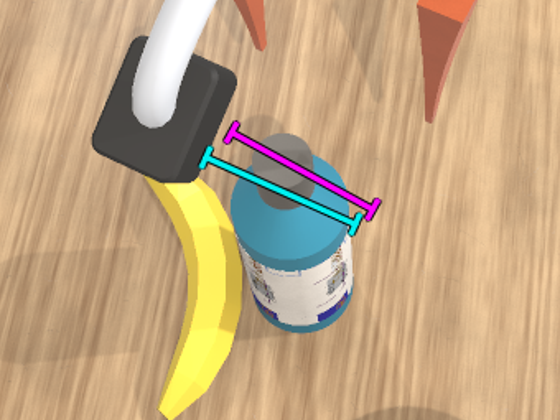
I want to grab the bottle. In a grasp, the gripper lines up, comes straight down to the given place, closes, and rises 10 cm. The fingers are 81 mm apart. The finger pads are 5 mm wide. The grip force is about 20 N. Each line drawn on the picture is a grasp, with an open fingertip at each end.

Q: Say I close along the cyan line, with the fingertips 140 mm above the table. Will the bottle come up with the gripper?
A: Yes
